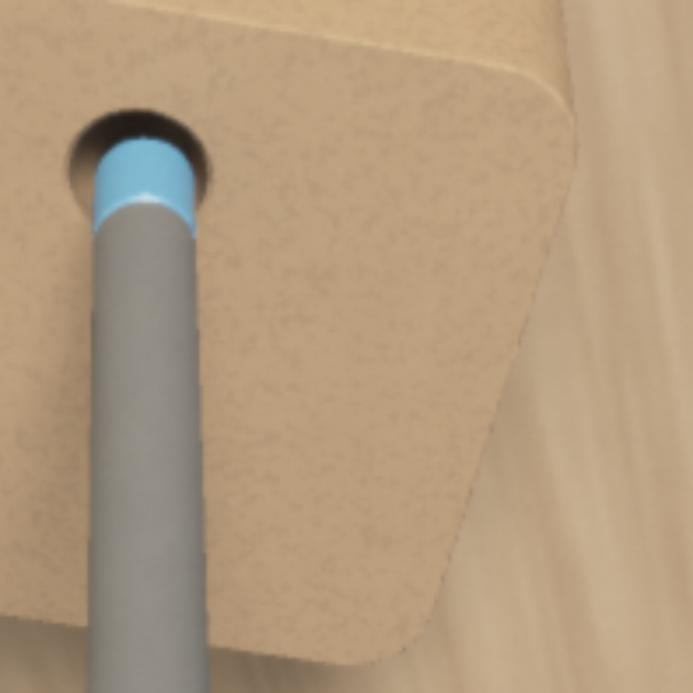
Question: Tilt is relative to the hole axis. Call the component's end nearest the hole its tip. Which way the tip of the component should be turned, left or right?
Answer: It should be turned to the right.
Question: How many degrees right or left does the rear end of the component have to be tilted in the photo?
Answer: 3° left.
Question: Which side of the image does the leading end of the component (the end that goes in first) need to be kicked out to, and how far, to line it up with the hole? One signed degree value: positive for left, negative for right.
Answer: -3°
